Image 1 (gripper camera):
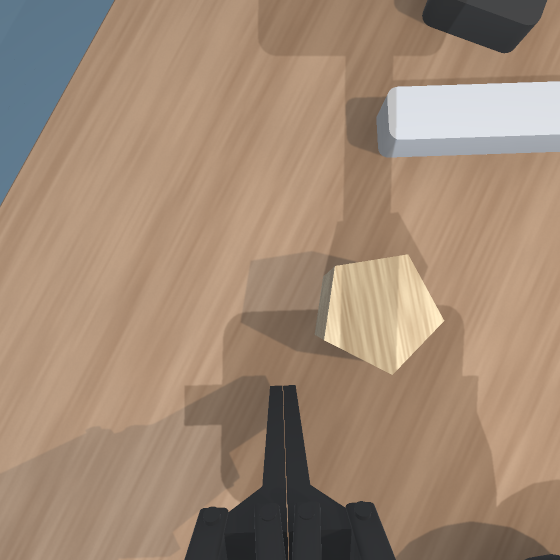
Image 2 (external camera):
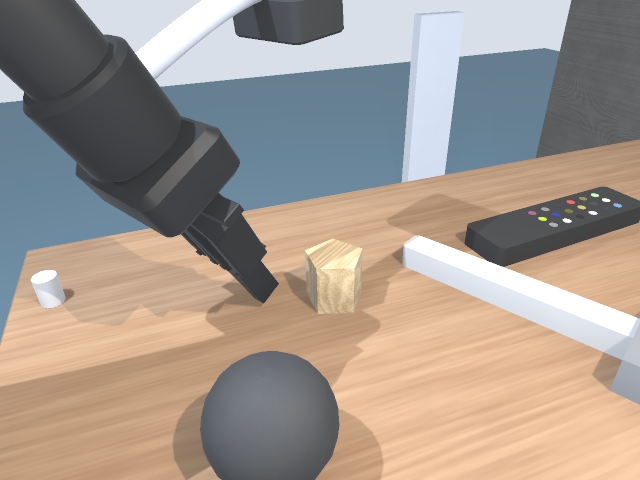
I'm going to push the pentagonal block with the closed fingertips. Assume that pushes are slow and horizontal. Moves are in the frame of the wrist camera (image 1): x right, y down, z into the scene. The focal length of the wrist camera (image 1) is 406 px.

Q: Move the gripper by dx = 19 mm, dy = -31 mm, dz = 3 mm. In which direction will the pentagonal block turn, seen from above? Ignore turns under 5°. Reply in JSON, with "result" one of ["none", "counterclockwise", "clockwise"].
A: {"result": "clockwise"}
